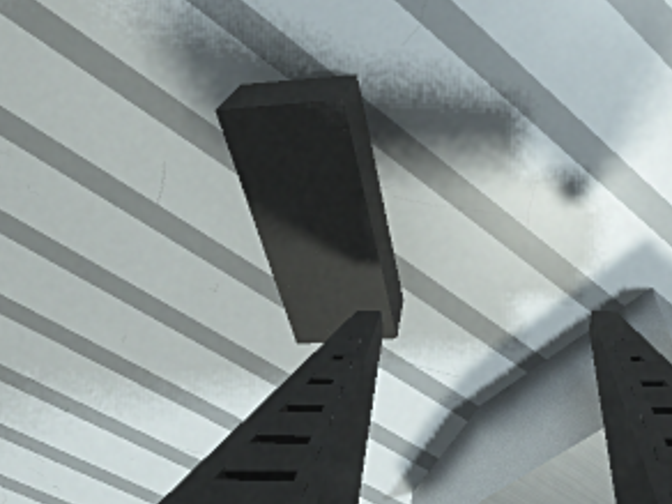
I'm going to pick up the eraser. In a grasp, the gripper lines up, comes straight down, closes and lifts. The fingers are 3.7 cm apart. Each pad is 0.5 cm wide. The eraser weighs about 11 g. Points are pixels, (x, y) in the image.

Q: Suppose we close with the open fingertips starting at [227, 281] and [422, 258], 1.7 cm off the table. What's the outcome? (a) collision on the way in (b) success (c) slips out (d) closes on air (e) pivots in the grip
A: d
